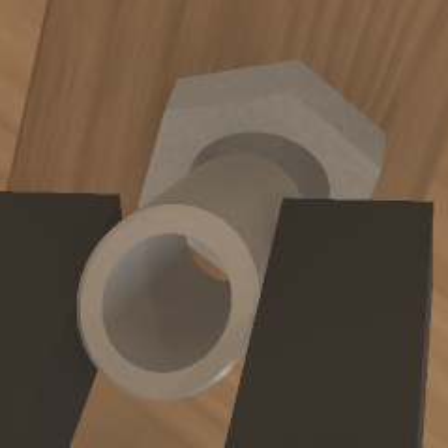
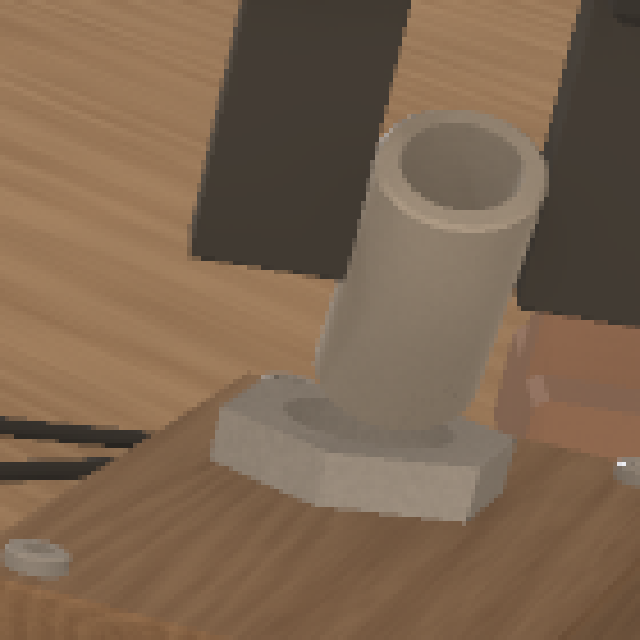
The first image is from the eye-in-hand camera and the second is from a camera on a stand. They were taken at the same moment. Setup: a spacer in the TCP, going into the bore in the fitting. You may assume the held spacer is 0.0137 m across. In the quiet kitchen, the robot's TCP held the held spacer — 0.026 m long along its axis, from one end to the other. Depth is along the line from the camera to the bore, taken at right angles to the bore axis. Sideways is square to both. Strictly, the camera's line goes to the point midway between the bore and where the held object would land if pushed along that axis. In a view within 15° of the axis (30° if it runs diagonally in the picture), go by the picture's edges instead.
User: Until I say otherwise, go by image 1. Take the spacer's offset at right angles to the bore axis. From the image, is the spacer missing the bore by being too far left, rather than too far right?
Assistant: Yes
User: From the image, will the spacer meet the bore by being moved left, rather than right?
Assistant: No
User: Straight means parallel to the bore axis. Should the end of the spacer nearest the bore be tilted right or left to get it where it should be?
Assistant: left
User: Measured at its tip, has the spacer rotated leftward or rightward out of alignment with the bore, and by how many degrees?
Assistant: Rightward, 8°
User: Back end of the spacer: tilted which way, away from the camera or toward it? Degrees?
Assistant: Toward the camera, 34°
